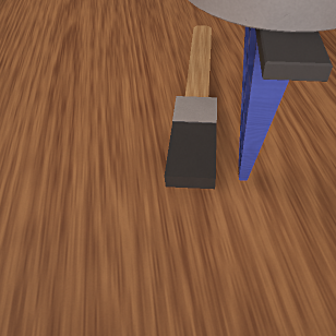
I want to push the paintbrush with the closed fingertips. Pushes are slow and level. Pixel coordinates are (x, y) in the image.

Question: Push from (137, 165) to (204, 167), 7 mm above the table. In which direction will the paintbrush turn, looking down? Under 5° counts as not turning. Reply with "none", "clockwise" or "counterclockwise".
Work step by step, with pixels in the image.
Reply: In the image, it goes mostly right.
The center of mass is at (197, 97).
The push's line passes below the center of mass.
Pushing right, below the center of mass, turns it counterclockwise.
Answer: counterclockwise
